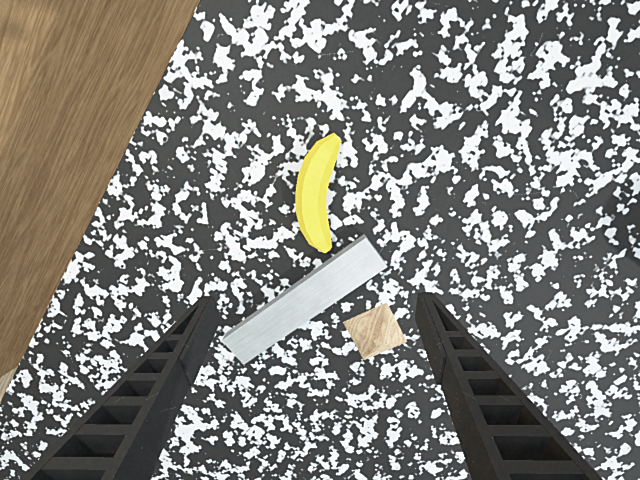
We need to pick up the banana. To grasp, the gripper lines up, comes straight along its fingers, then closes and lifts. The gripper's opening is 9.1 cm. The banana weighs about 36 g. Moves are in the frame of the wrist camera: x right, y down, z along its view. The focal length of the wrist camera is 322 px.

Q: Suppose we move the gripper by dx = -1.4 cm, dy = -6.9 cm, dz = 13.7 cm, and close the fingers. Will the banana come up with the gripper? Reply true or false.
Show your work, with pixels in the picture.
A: Open fingertips: (251, 198) and (353, 194)
Their height above the table: 0.5 cm
Way in: clear.
The fingers overlap it by 2.1 cm from their tips.
Width at the pads: 2.7 cm
Once gripped, the pads press on it head-on.
Weight: about 36 g
Center of mass: (315, 195)
The pads can hold that.
Answer: true

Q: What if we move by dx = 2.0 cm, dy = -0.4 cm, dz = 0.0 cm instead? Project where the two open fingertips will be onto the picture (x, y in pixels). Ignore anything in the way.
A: (261, 300) and (460, 296)

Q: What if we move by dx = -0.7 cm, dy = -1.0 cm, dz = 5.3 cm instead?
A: (233, 275) and (378, 272)

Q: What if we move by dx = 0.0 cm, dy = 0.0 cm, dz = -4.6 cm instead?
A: (172, 338) and (460, 335)

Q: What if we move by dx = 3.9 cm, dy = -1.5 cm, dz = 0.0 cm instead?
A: (301, 275) and (502, 271)
